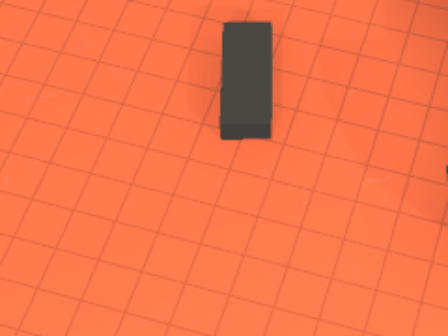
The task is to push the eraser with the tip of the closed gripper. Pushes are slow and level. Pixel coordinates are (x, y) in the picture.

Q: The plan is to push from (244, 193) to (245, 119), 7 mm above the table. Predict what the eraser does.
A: It slides along with almost no turn.
